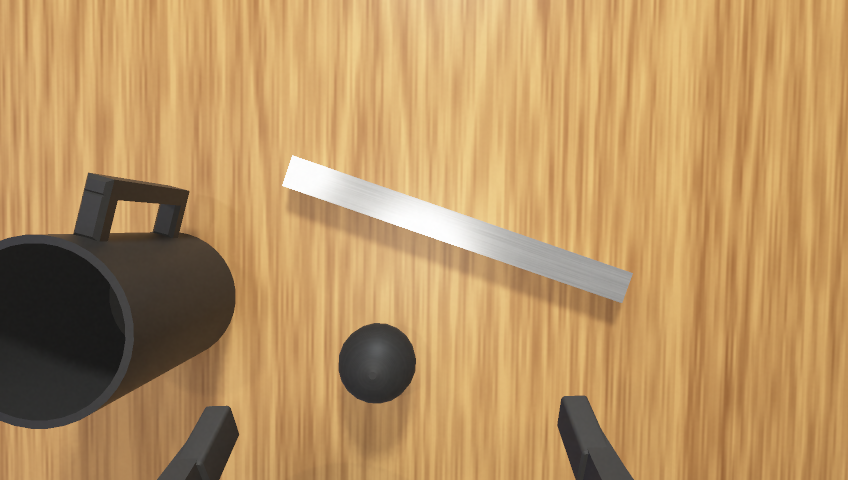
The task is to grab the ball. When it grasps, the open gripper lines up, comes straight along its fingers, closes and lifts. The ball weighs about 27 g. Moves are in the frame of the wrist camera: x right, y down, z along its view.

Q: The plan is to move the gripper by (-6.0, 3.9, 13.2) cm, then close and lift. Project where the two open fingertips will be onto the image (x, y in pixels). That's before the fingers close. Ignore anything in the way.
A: (232, 392) and (384, 387)

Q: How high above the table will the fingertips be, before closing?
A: 2.1 cm

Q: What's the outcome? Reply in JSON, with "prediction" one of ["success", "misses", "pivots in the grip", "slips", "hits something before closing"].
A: {"prediction": "hits something before closing"}
